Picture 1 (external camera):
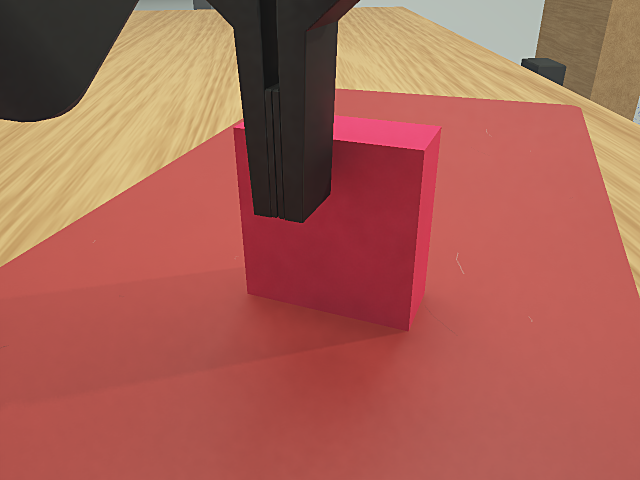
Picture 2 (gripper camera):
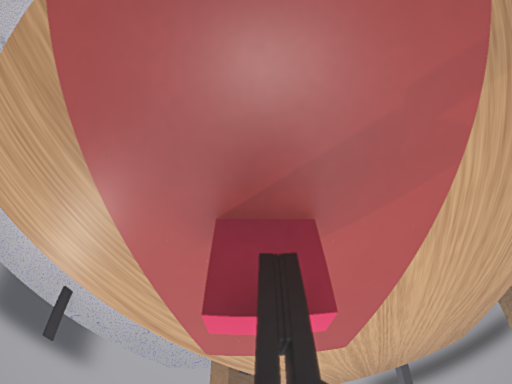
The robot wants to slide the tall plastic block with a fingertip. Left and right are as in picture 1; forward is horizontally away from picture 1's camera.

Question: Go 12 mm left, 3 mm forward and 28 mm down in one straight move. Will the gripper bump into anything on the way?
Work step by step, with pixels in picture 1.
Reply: Path of the gripper's tip: (293, 203) to (258, 282)
Height above the table: 49 mm to 21 mm
Nothing is in the way.
Answer: No
